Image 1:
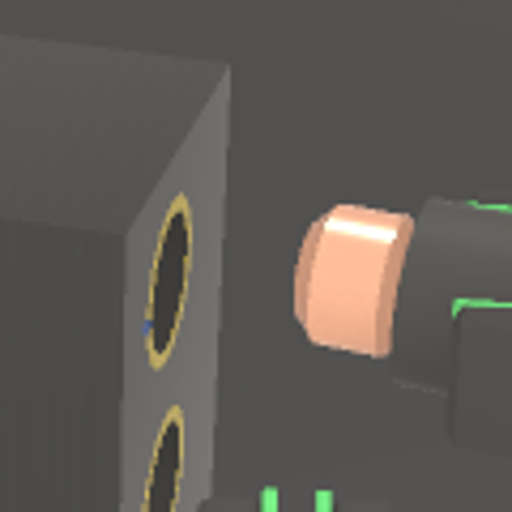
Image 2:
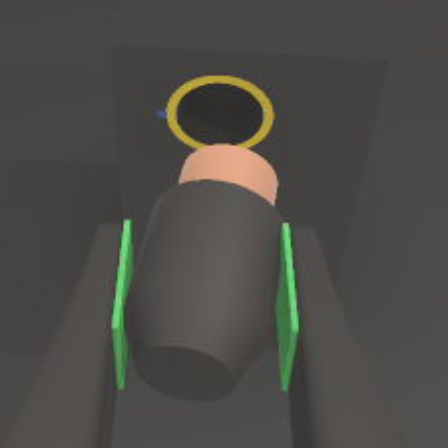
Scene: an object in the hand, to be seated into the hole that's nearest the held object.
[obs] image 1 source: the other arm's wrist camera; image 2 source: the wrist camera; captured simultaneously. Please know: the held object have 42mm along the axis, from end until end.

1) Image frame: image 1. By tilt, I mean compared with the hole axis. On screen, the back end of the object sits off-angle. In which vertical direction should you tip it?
Up
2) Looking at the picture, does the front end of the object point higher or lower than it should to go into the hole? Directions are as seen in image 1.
higher
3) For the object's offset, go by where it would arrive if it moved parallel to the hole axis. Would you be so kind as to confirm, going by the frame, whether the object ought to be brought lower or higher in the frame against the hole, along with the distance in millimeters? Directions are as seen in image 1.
Lower, 4.0 mm
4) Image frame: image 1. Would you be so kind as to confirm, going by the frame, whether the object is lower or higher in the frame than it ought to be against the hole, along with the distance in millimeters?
Higher, 4.0 mm
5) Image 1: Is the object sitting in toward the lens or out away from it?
out
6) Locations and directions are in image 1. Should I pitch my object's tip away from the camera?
No.
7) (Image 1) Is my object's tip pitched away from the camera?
Yes.
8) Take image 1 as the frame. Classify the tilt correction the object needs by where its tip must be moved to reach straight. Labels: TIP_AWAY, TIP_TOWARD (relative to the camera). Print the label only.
TIP_TOWARD
